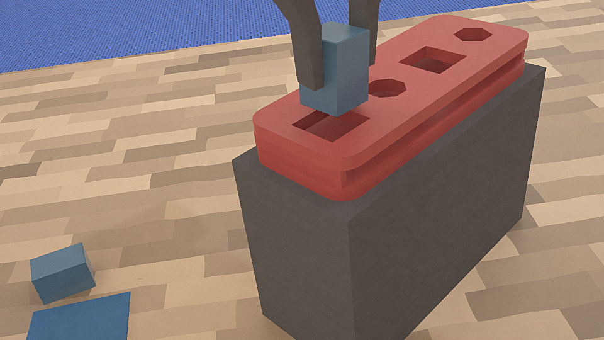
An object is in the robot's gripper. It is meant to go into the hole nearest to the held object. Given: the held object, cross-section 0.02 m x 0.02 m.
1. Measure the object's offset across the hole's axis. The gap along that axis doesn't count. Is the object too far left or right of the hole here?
right
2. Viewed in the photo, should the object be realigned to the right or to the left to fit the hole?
Left
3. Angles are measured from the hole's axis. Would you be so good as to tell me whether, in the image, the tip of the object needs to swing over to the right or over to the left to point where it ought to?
It needs to swing 3° over to the right.
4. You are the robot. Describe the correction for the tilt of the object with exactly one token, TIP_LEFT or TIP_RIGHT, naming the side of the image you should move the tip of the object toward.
TIP_RIGHT
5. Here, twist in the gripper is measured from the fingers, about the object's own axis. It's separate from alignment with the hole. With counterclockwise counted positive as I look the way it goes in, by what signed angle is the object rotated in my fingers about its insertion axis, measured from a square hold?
9°
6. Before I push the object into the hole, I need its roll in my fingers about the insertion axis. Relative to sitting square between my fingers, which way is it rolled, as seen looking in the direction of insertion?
Counterclockwise
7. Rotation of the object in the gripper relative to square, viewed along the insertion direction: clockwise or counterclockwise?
Counterclockwise
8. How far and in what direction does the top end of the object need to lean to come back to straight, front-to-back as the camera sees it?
3° toward the camera
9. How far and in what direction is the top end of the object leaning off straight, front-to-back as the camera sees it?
3° away from the camera
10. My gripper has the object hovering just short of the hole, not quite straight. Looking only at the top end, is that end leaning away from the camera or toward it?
Away from the camera.
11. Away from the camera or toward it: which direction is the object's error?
Away from the camera.
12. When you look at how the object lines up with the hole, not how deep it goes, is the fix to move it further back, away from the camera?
No
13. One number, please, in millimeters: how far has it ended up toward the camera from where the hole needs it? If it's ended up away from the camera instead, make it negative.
-9 mm
